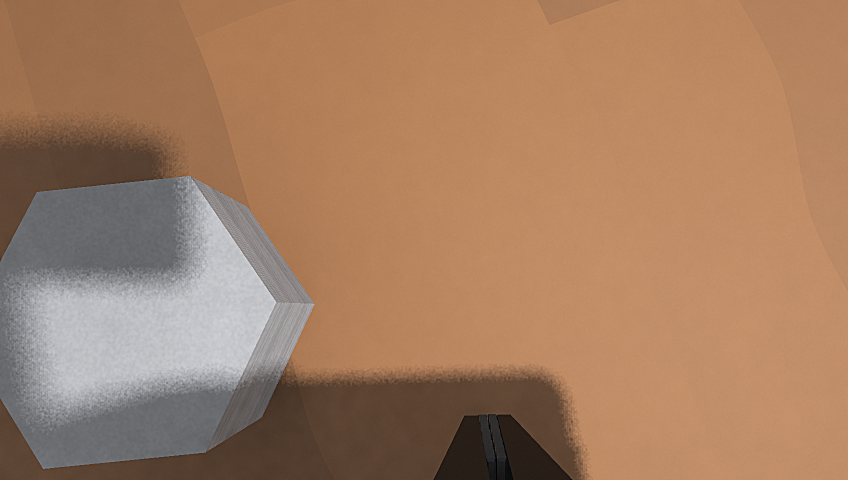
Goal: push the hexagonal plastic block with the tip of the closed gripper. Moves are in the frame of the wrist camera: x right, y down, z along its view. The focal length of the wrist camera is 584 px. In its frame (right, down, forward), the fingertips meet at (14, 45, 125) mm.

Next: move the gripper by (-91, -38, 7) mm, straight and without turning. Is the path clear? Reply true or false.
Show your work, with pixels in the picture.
Path of the gripper's tip: (487, 448) to (79, 268)
Height above the table: 12 mm to 12 mm
After 40 mm, a finger hits the hexagonal plastic block at (240, 373).
Answer: false

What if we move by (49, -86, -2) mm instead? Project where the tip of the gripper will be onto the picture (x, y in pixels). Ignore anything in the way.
(719, 46)
